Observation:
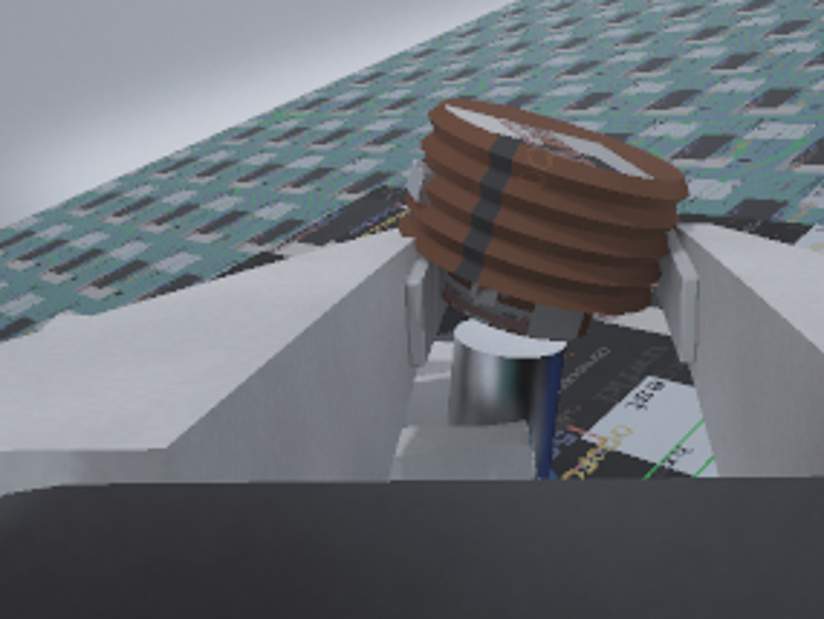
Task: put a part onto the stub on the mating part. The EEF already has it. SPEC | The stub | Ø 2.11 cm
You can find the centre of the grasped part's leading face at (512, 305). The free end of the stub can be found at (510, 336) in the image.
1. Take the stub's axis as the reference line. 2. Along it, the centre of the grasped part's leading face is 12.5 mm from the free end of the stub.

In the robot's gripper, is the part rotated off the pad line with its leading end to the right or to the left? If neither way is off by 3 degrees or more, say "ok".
Left
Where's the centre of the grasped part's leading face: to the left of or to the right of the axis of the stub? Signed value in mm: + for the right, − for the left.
-0.2
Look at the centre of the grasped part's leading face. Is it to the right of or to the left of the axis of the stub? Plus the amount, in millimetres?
0.2 mm left
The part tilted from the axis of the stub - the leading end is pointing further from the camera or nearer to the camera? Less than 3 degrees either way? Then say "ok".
ok
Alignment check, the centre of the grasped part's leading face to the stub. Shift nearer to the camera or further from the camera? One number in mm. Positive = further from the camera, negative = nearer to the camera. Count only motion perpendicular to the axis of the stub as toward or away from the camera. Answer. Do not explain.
19.2
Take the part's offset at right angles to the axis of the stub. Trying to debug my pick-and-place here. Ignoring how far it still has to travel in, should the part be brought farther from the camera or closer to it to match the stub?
Farther
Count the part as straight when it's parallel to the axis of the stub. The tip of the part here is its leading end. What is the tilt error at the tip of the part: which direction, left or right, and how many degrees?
Left, 11°
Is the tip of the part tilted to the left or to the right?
The tip is tilted to the left.
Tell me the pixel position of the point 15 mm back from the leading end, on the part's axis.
(538, 220)
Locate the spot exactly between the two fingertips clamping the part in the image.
(552, 261)
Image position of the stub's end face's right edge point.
(565, 341)
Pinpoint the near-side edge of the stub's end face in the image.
(508, 356)
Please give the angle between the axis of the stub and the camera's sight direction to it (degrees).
69
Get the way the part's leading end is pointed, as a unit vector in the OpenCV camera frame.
[-0.29, 0.92, 0.27]
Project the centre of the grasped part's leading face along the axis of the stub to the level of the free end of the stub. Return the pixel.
(505, 375)
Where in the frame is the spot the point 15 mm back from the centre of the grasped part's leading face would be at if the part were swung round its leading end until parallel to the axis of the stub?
(521, 217)
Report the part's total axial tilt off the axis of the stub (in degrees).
11
